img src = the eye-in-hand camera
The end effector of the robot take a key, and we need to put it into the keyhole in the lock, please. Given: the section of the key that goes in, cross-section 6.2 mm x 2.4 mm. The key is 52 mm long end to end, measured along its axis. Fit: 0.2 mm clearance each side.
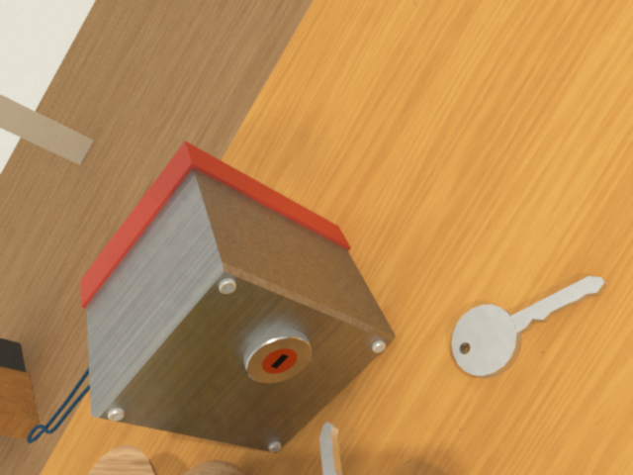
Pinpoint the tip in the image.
(328, 425)
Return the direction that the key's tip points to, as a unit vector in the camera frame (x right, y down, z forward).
[-0.08, -0.50, 0.86]
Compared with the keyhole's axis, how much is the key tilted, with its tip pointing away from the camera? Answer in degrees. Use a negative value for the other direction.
+12
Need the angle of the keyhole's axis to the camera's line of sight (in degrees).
52
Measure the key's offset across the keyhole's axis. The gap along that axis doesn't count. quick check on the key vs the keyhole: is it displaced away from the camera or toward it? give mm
toward the camera, 6.0 mm
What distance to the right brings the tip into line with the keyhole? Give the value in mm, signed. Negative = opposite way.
-7.2
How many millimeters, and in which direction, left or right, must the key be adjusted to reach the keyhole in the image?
7.2 mm, left
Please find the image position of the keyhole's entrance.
(279, 361)
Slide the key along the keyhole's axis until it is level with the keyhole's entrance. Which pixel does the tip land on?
(296, 342)
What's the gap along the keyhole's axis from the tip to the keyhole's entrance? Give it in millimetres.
32.0 mm
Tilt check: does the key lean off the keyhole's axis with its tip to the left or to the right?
Right
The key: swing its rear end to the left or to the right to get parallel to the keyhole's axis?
Right
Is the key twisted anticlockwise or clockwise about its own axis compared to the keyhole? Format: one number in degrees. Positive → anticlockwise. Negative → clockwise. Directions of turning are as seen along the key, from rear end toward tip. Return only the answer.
+3
